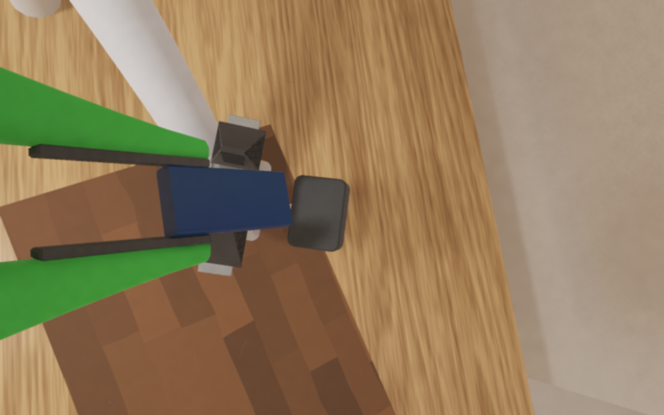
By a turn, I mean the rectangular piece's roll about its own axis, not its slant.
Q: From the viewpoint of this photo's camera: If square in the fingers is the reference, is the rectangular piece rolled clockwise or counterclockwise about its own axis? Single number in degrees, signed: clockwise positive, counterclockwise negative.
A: -13
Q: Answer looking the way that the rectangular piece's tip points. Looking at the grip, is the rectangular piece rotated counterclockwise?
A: yes
